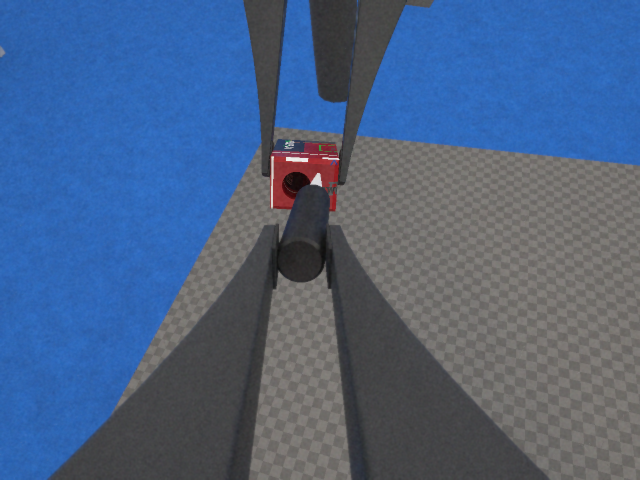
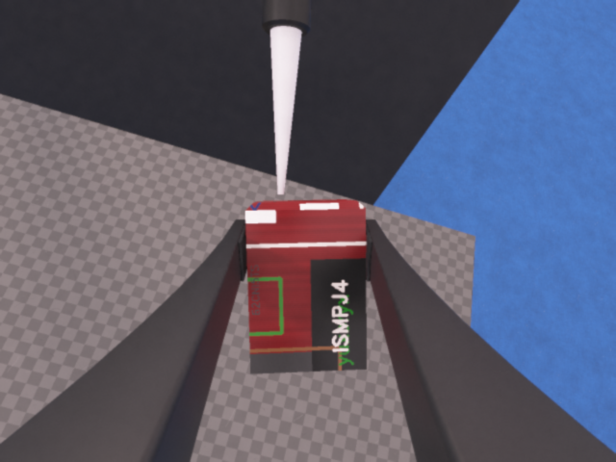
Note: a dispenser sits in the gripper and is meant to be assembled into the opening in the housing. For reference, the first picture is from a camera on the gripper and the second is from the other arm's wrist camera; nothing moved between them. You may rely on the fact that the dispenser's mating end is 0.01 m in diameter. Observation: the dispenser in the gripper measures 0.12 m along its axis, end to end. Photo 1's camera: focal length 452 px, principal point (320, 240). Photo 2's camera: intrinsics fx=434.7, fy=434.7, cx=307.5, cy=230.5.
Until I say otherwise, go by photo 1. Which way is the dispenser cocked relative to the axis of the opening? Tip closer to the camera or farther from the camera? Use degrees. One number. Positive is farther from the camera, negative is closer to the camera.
1
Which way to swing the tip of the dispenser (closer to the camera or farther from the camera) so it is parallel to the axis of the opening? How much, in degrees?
closer, 1°
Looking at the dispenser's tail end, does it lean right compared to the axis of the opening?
no
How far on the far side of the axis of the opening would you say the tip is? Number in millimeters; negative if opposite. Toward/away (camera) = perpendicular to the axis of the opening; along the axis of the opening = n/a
-8
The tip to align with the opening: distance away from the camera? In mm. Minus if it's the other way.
8
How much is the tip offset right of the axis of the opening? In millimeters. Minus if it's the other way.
12
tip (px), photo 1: (318, 174)
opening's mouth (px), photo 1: (296, 185)
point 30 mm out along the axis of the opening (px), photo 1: (294, 202)
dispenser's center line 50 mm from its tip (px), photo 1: (313, 199)
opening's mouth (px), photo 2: (315, 200)
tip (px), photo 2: (280, 194)
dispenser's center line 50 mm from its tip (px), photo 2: (285, 38)
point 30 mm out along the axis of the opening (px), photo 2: (313, 114)
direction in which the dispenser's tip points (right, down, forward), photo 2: [-0.04, 0.99, 0.11]
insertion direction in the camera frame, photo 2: [0.02, 1.00, 0.09]
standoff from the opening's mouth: 3 mm
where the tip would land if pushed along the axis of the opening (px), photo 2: (281, 201)
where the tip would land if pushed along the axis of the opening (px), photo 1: (318, 173)
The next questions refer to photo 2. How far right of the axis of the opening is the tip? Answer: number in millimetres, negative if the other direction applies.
-12
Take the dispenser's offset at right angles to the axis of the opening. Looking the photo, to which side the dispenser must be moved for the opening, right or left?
Right
